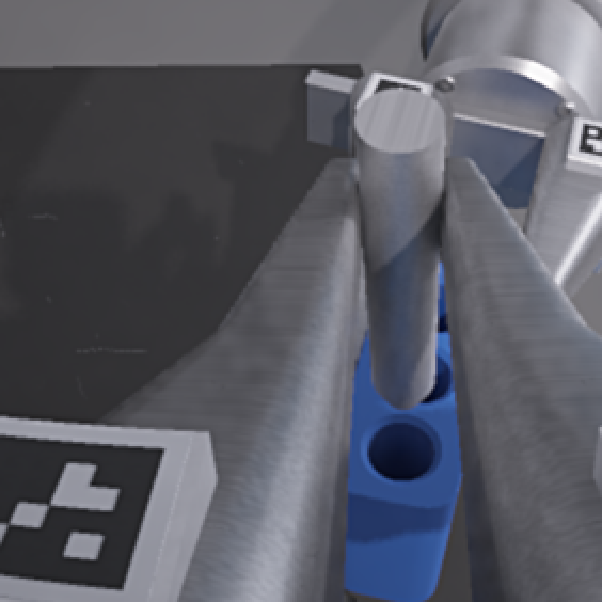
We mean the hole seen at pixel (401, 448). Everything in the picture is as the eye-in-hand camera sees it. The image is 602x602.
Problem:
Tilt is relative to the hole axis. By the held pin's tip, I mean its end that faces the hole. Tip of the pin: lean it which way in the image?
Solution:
Left
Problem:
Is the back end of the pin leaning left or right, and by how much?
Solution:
Left, 3°
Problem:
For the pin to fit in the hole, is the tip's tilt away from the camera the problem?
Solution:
Yes
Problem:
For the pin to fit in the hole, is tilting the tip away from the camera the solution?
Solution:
No
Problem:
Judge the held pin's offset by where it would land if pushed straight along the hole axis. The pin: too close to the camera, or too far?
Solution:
Too far
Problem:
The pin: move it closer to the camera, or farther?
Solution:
Closer
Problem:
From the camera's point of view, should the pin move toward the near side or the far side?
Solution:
Toward the near side.
